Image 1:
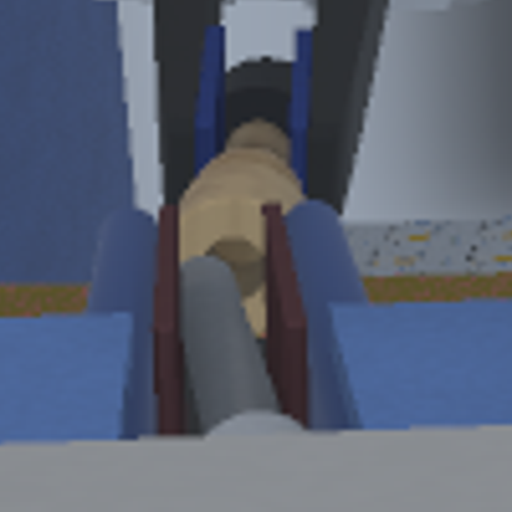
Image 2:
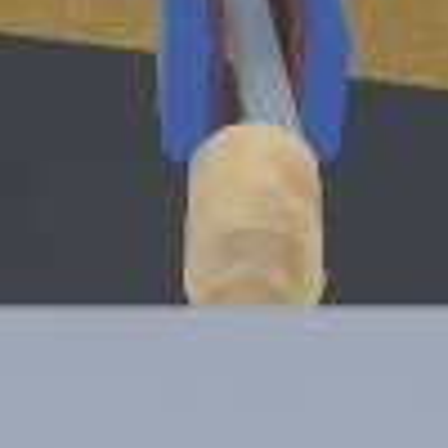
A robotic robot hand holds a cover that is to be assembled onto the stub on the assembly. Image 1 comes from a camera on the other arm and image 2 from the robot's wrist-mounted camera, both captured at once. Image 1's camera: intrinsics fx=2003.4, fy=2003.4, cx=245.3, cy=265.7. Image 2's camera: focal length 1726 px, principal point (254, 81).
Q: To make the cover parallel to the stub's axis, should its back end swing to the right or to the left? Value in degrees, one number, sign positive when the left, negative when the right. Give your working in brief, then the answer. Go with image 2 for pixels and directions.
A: Leading end at (254, 172)
10 mm back along its center line: (254, 241)
If it were straight, that would be at (269, 241)
The difference has a component of 14.5 px to the left
At about 11.15 px/mm, that's 14.5 / 11.15 = 1.3 mm
Its back end leans asin(1.3 / 10) = 7° that way, so its leading end points to the right
Answer: -7
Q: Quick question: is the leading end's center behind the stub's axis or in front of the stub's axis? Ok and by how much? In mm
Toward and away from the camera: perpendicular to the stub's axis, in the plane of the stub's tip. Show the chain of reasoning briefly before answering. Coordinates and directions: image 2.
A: Image 2: leading end at (254, 172), stub at (276, 137)
Image 1: leading end at (233, 269), stub at (203, 285)
Let g be the gap along the axis, d the offset away from image 2's camera, and s the offset to the right in image 2
s ≈ -2.8 mm
In image 2 it looks 2.8 mm out along the axis: 0.62 g + 0.79 d + 0.01 s = 2.8
In image 1 it looks 0.6 mm out along the axis: 0.25 g - 0.86 d + 0.44 s = 0.6
Solving: g = 5.3 mm, d = -0.6 mm
Answer: 0.6 mm in front
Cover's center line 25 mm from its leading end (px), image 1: (247, 205)
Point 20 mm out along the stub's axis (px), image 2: (309, 274)
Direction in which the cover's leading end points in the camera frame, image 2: [0.00, -0.57, 0.82]
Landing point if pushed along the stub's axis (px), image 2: (246, 138)
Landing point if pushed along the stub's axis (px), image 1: (239, 284)
